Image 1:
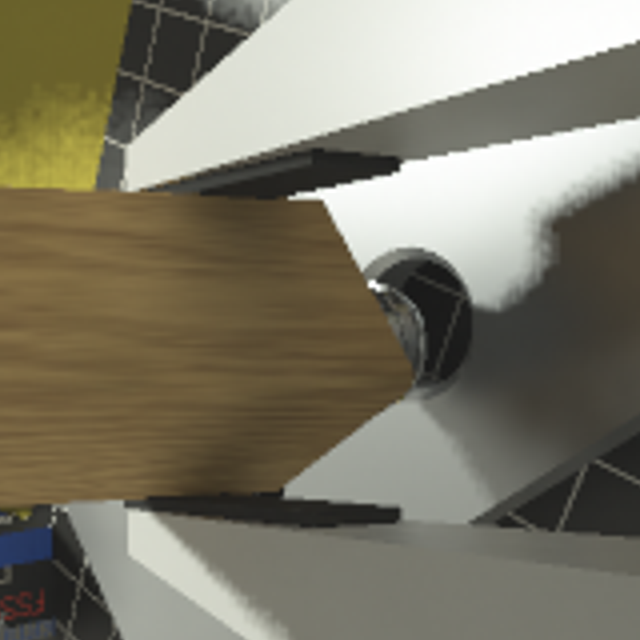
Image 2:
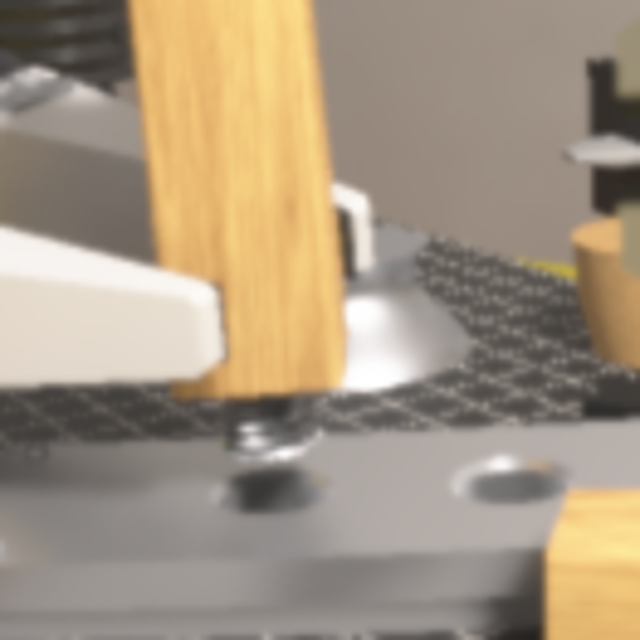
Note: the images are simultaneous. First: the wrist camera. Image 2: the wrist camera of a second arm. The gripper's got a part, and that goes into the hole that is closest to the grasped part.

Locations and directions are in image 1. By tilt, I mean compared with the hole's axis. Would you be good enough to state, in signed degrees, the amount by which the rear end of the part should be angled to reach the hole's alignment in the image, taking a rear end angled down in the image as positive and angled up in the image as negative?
+4.4°
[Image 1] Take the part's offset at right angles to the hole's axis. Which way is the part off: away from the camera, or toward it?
toward
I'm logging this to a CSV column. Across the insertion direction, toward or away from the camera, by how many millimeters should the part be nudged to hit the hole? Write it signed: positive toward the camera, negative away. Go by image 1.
-1
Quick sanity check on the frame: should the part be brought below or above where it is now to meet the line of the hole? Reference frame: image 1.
Above
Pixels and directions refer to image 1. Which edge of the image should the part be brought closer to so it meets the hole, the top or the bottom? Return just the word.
top
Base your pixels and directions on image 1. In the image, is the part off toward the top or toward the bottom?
Bottom
